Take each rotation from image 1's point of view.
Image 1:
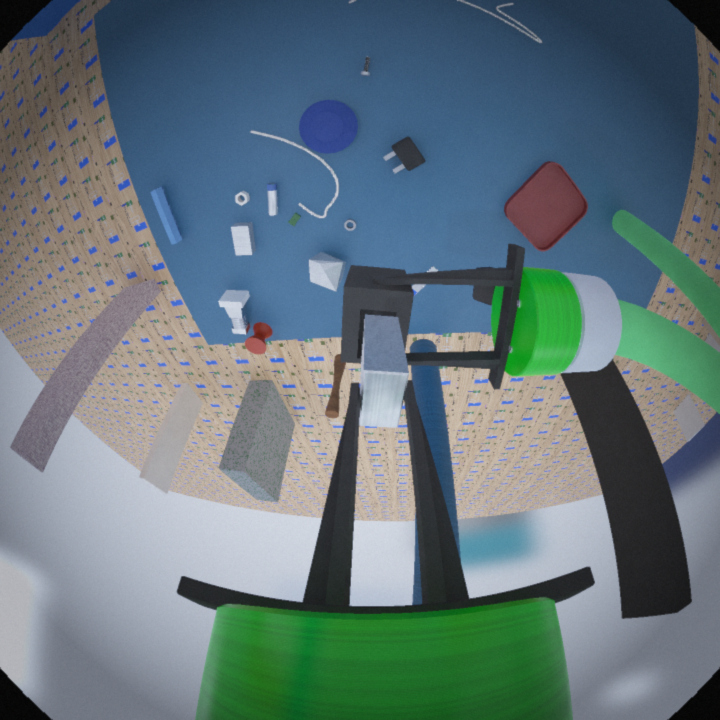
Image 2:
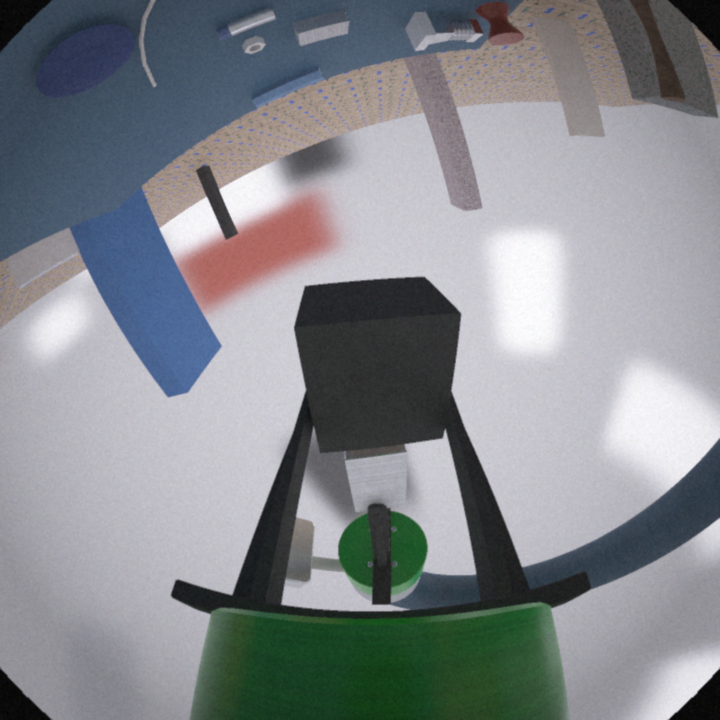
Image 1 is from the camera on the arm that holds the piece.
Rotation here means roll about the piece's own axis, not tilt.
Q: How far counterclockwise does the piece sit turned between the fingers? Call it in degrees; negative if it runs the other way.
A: -8.0
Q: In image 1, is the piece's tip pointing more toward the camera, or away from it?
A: Away
